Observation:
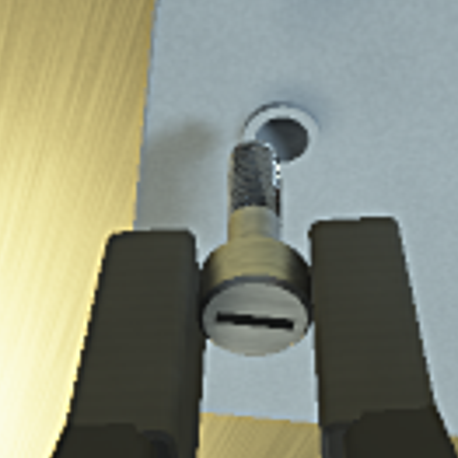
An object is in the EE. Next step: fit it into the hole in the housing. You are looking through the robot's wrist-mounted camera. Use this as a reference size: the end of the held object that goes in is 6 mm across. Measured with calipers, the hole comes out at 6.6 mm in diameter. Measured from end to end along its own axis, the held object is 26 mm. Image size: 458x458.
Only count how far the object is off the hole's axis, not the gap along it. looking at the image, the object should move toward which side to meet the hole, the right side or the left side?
the right side
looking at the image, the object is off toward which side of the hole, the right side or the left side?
the left side
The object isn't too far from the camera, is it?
No, it isn't.
